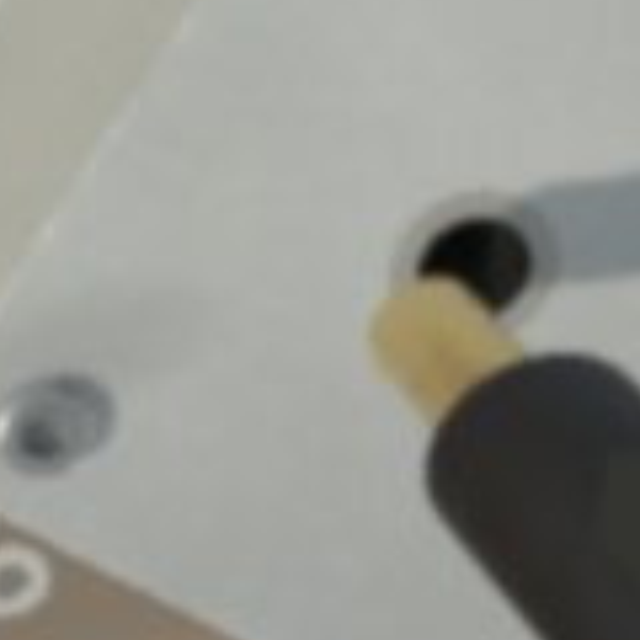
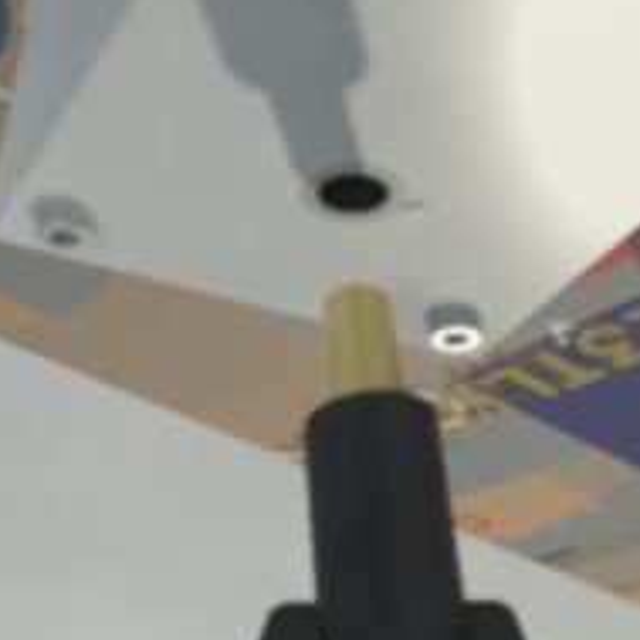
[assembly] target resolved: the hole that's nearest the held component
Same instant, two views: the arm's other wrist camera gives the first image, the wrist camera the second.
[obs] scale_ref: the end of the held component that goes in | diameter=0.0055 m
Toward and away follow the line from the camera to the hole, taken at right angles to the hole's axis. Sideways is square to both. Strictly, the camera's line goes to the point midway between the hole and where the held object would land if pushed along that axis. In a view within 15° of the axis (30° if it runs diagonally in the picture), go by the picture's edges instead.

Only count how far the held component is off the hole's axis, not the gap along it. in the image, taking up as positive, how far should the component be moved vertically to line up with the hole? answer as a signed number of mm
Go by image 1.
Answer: +3.7 mm
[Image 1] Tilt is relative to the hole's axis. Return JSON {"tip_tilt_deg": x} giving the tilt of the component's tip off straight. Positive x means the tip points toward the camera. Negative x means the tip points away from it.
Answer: {"tip_tilt_deg": 6.5}
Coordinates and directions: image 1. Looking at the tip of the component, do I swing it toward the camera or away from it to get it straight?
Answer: Away
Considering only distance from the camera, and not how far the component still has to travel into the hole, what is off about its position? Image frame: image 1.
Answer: It is too close to the camera
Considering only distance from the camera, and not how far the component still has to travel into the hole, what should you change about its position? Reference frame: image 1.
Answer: Move it farther from the camera
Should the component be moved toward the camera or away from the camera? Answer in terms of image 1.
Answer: away from the camera
